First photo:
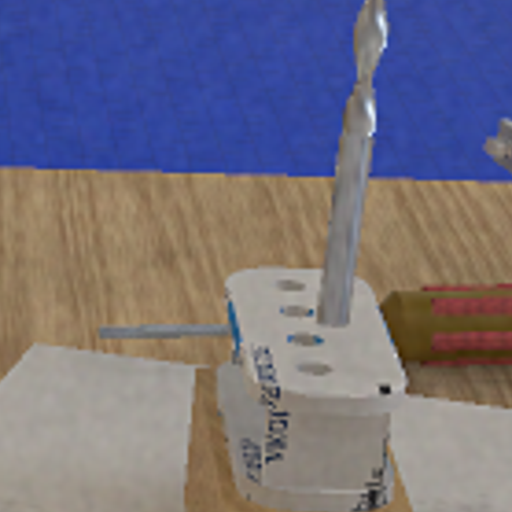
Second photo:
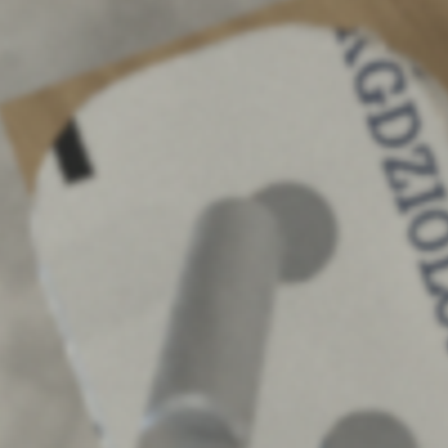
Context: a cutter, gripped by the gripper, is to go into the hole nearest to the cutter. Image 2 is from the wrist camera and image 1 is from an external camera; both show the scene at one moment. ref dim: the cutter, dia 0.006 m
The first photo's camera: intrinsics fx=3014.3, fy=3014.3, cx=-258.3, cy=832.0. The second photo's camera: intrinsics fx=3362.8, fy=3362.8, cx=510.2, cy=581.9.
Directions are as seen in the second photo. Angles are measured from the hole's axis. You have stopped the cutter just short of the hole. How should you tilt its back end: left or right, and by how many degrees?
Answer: Left, 2.3°
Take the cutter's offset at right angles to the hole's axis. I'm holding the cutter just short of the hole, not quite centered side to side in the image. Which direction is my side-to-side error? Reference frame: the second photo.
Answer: Leftward.
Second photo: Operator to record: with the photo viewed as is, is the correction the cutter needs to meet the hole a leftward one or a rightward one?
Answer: Rightward
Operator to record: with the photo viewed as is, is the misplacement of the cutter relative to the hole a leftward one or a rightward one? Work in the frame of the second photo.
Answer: Leftward
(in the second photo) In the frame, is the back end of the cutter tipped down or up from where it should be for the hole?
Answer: down
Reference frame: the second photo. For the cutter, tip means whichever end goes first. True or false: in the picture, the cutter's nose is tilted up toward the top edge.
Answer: True
